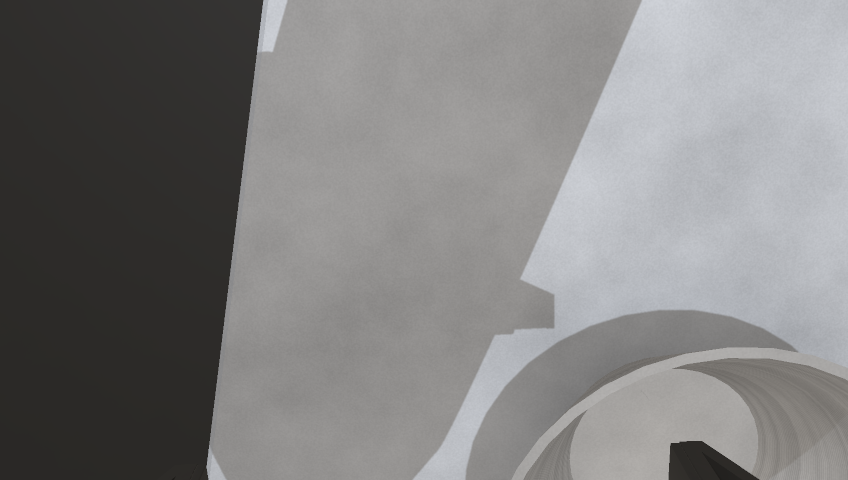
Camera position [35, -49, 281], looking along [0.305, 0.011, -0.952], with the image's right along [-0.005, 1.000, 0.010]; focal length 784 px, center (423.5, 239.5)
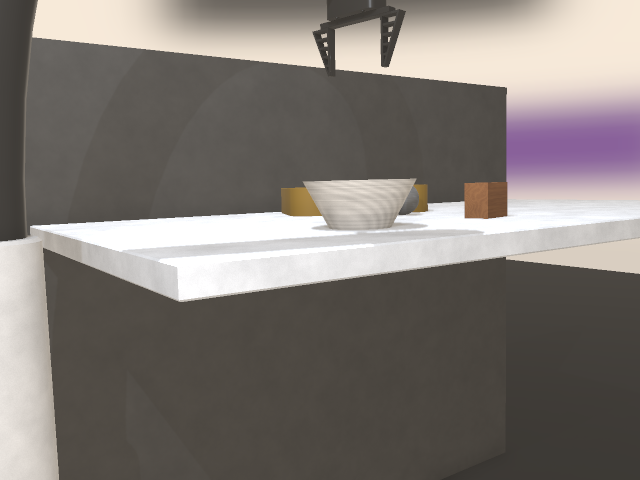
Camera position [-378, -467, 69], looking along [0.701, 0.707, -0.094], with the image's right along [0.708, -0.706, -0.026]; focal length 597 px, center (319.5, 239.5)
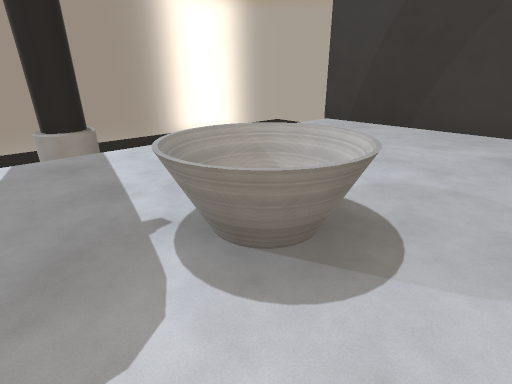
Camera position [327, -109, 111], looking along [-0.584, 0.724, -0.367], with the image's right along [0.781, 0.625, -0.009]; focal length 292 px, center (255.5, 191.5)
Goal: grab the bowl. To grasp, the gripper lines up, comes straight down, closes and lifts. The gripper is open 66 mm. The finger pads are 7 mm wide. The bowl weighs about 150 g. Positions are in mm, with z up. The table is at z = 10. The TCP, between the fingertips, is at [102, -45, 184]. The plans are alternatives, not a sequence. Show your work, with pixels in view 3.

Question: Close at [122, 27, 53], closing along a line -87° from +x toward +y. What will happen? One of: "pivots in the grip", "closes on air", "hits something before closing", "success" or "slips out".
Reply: Open fingertips: [128, 162] and [195, 145]
Their height above the table: 43 mm
Way in: clear.
Between the pads: nothing. They close 11 mm to the side of it.
Answer: closes on air

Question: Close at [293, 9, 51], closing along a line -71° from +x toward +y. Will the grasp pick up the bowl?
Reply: Open fingertips: [365, 266] and [366, 195]
Their height above the table: 41 mm
Way in: a finger hits the bowl at [367, 158].
Answer: No.
